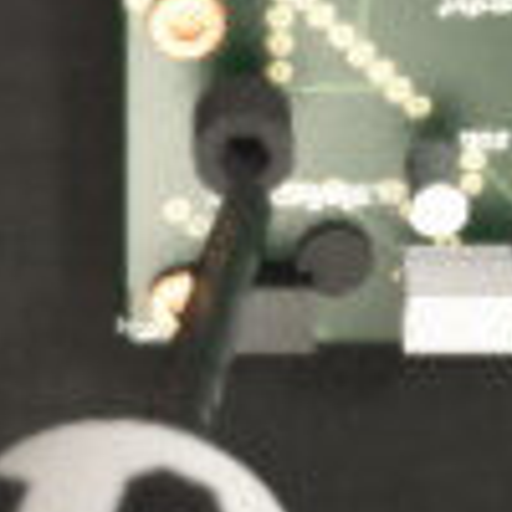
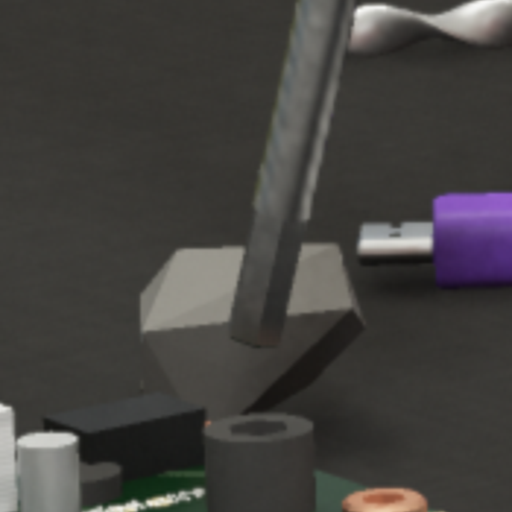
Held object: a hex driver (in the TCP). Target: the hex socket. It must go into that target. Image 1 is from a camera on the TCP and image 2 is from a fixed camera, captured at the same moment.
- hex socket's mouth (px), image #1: (244,158)
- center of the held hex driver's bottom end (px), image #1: (246,205)
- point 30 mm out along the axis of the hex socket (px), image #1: (255,382)
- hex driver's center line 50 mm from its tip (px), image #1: (166,456)
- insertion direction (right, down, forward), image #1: [0.00, -0.65, 0.76]
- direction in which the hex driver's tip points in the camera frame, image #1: [0.13, -0.44, 0.89]
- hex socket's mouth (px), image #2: (258,427)
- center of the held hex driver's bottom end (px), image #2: (253,338)
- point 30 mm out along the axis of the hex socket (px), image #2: (240,16)
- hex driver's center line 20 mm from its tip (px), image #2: (310,78)
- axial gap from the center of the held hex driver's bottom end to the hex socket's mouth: 6.7 mm
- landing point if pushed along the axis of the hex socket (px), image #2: (256,427)
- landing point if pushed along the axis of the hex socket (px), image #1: (244,159)
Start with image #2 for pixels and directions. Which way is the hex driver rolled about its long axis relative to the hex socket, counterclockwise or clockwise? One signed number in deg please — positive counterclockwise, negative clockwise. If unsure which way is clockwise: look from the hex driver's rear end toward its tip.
0
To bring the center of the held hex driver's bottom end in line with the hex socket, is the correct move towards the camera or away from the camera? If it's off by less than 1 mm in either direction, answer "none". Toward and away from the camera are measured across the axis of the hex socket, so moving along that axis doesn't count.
none
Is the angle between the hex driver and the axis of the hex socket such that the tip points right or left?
left
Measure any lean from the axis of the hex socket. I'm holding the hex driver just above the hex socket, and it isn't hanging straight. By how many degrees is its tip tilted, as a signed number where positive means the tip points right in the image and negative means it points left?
-14°
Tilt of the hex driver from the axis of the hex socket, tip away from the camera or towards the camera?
away
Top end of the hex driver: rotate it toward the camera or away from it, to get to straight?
Away
